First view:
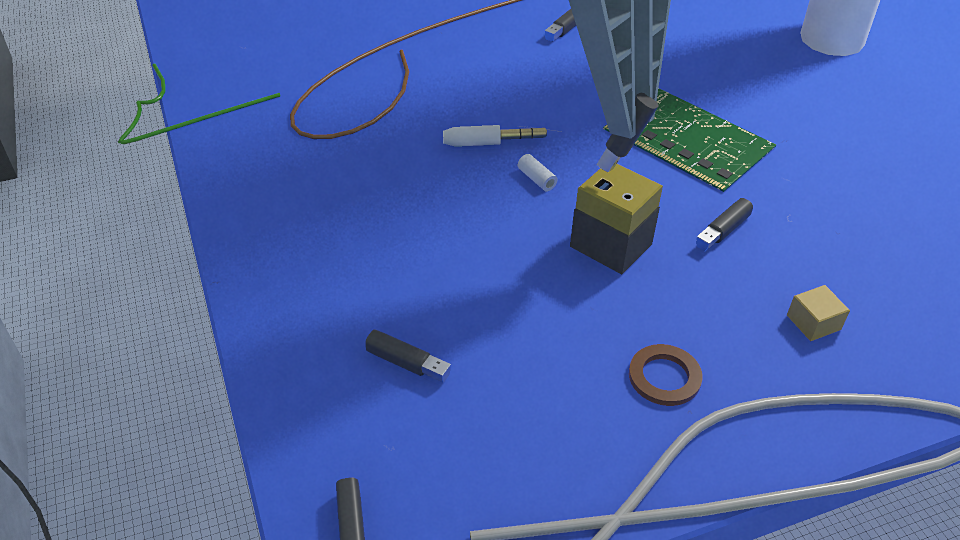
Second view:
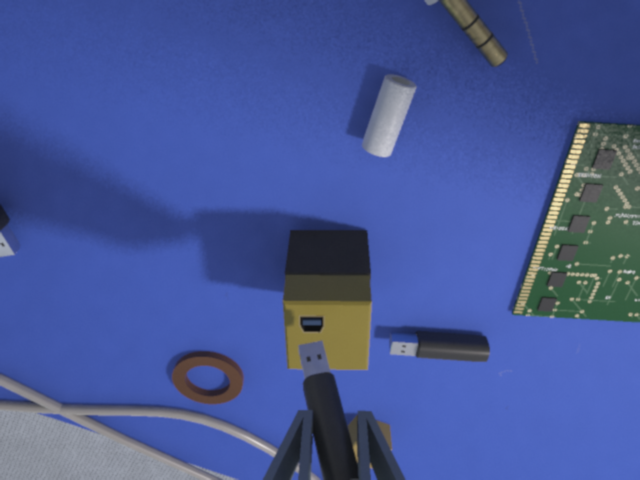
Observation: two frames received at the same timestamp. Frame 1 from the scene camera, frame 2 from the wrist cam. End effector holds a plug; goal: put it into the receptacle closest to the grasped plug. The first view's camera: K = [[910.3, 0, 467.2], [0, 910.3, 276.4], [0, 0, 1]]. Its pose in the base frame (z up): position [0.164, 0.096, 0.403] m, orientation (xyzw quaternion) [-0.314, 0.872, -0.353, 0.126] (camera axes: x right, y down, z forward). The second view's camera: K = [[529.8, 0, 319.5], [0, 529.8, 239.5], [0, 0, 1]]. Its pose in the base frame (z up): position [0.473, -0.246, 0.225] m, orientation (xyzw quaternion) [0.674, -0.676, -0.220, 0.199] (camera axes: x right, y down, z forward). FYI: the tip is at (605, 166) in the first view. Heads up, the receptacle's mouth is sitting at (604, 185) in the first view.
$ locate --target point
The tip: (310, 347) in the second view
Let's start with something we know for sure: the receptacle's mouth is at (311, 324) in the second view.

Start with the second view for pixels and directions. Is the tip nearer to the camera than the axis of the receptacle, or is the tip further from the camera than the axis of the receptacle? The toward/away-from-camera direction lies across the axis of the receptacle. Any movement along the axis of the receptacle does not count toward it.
nearer
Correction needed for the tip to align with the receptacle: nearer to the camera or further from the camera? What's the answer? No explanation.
further
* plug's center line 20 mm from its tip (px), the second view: (324, 404)
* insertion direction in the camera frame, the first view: [0.00, 0.69, 0.72]
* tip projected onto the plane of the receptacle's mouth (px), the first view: (602, 184)
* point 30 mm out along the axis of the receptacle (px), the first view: (610, 139)
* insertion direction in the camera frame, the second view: [0.03, -0.57, 0.82]
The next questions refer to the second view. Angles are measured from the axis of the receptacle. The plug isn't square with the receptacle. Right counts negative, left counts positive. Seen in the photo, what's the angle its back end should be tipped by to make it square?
15°
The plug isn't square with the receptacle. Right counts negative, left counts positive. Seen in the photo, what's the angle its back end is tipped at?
-15°
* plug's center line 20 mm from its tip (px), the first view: (623, 137)
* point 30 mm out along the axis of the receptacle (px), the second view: (307, 393)
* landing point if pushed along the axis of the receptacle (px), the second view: (311, 322)
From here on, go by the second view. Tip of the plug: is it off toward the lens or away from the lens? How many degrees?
Toward the lens, 15°
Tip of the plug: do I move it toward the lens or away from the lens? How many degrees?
Away from the lens, 15°
